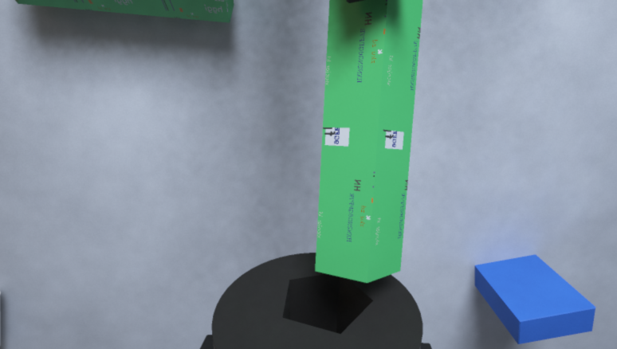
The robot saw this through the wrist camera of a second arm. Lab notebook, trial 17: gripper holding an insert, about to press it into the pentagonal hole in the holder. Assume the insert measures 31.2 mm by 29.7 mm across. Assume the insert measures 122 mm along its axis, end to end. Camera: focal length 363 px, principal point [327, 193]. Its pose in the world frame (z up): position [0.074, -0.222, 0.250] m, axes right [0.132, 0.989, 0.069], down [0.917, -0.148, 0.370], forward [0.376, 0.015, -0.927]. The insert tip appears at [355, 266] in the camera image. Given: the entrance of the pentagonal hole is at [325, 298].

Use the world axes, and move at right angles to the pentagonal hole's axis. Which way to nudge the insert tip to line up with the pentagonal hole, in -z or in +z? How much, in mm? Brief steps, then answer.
Move right ≈ -10.3 mm, along [0.16, 0.98, 0.13]
Move away from the camera ≈ -7.9 mm, along [-0.01, 0.14, -0.99]
z: -10.3 × 0.13 + -7.9 × -0.99 = 6.5 mm
Answer: +z, 6.5 mm
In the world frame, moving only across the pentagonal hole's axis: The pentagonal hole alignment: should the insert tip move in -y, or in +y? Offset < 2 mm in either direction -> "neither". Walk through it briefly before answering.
Move right ≈ -10.3 mm, along [0.16, 0.98, 0.13]
Move away from the camera ≈ -7.9 mm, along [-0.01, 0.14, -0.99]
y: -10.3 × 0.98 + -7.9 × 0.14 = -11.2 mm
Answer: -y
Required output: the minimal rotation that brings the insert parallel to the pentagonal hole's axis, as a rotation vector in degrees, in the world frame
[3, 16, 3]
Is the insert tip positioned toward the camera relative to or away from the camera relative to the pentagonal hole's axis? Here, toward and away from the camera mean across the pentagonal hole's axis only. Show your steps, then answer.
Tip at [355, 266], pentagonal hole at [325, 298]
Gap along the axis ≈ 9.3 mm
Pushed straight in, it lands at [353, 286]
Its miss has a component of 13.9 px away from the camera
Scale that way ≈ 1.76 px/mm
Offset = 13.9 / 1.76 = 7.9 mm
Answer: Away
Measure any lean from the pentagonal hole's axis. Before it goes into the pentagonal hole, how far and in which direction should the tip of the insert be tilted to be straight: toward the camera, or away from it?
17° away from the camera
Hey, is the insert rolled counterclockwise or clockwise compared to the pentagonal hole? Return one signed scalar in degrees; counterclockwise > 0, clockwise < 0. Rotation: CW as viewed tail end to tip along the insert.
-8
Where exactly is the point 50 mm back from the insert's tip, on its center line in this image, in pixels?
[364, 129]
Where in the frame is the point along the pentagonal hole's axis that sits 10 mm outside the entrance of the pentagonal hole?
[325, 275]
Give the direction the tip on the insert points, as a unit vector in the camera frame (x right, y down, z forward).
[-0.06, 0.99, 0.12]
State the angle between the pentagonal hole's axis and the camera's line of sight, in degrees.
50°
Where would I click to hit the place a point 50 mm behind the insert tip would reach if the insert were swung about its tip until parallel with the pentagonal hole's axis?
[364, 133]
